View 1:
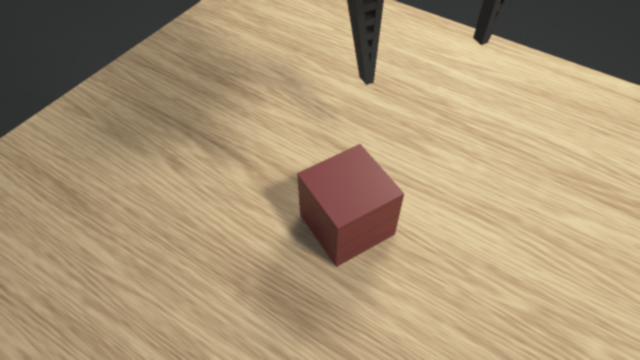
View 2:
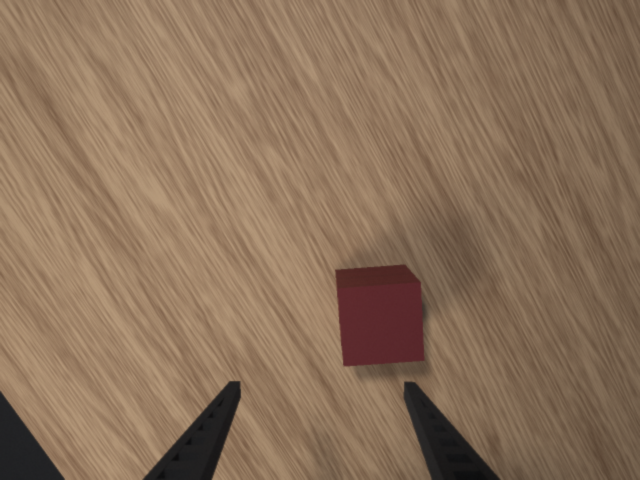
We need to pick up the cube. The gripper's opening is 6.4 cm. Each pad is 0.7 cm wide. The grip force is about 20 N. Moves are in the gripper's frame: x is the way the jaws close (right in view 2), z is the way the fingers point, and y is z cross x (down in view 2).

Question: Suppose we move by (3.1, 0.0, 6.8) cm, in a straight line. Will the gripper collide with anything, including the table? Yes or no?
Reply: No

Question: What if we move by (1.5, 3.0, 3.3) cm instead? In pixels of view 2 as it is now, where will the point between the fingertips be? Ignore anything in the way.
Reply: (352, 412)

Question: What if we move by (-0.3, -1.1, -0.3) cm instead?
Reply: (313, 366)

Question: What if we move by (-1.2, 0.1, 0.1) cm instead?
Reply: (292, 389)
